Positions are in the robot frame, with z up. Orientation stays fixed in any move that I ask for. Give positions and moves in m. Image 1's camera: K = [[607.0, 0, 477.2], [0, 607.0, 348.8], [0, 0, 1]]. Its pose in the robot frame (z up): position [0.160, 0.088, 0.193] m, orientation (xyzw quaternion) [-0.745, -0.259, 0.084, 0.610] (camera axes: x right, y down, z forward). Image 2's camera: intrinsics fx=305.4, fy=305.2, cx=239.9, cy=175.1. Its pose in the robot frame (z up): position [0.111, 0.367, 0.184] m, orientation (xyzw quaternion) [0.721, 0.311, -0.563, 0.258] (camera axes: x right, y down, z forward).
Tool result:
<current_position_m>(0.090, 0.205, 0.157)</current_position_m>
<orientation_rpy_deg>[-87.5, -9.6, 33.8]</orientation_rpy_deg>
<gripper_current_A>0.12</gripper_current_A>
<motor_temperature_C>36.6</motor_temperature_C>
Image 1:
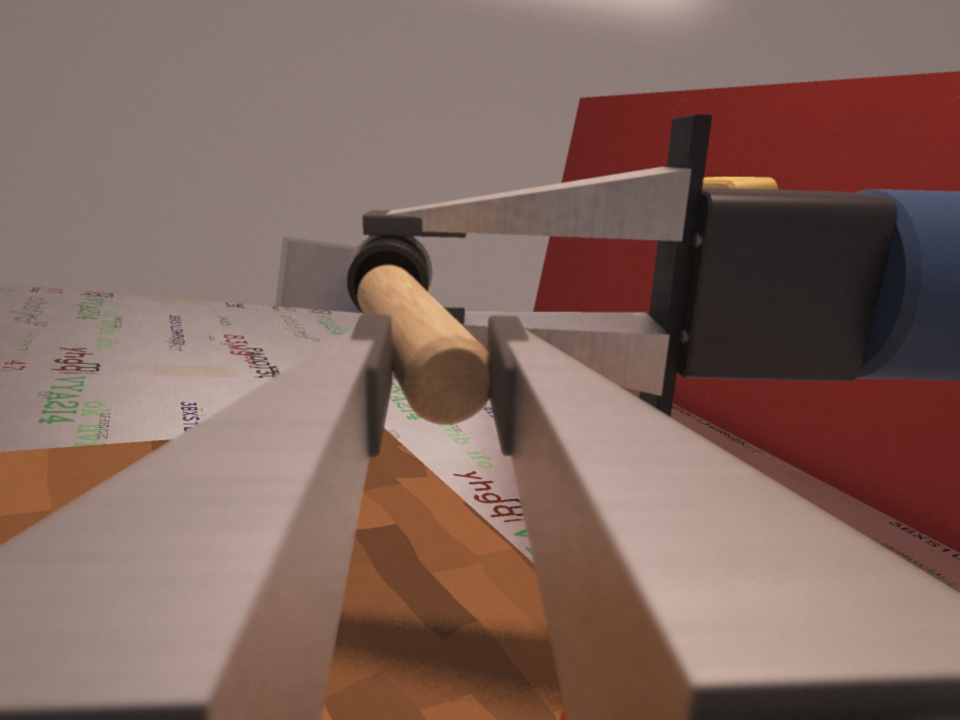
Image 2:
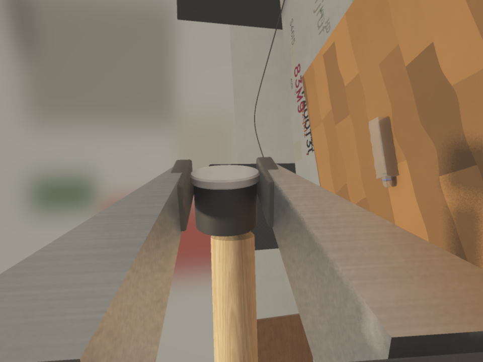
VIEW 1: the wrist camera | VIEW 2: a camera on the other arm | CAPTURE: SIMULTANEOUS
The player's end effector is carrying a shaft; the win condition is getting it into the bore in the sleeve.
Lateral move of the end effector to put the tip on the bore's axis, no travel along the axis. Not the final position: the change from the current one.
(0.000, 0.000, 0.003)
